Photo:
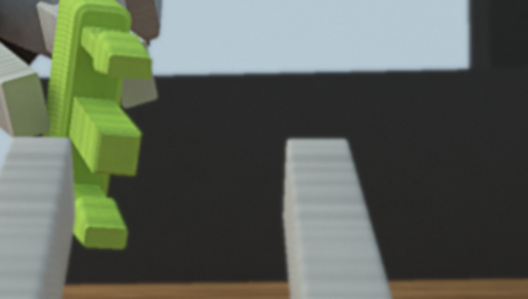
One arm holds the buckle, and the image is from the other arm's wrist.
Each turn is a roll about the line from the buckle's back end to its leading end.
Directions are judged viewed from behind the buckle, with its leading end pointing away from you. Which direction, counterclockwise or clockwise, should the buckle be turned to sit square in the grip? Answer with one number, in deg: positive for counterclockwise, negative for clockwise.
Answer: -19.9

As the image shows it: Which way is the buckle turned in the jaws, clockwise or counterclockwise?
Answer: Clockwise

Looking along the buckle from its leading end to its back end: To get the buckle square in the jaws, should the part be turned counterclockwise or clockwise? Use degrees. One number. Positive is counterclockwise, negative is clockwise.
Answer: 19.9

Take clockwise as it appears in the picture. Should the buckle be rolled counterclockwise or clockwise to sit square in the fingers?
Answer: Counterclockwise
